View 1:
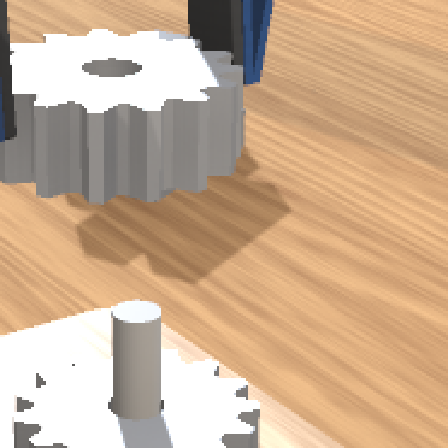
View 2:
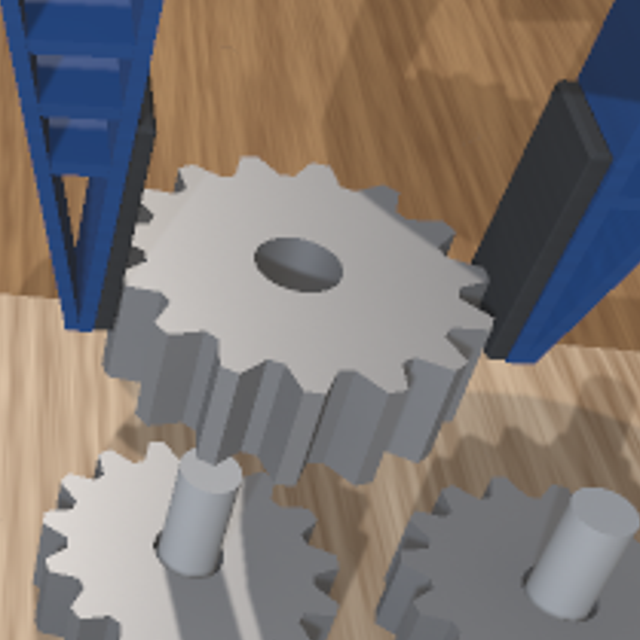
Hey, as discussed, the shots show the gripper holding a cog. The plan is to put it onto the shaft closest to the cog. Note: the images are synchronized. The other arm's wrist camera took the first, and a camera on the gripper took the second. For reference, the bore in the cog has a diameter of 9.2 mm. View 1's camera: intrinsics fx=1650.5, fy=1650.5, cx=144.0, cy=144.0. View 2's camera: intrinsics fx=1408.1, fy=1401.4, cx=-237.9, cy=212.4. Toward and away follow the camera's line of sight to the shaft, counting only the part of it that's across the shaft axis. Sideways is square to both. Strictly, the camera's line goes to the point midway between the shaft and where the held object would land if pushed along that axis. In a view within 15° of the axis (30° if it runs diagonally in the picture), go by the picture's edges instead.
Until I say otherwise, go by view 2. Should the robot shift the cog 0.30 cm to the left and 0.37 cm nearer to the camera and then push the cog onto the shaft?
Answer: No. That move goes the wrong way. Shift the cog 0.30 cm to the left and 0.37 cm further from the camera. Then push it straight on.
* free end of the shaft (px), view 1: (137, 311)
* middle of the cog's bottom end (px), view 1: (111, 154)
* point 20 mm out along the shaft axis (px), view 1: (137, 191)
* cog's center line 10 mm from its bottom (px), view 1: (111, 91)
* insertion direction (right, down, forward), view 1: [-0.01, 0.94, 0.35]
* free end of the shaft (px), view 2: (211, 469)
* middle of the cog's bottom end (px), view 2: (271, 355)
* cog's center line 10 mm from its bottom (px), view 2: (290, 289)
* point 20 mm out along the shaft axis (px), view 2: (241, 358)
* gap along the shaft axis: 2.51 cm
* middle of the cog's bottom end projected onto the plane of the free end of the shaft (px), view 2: (229, 498)
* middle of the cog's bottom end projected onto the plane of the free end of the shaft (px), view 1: (111, 303)
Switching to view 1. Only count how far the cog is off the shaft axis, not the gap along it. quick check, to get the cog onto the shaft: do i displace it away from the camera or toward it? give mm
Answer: toward the camera, 2.7 mm
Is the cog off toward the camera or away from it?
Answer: away
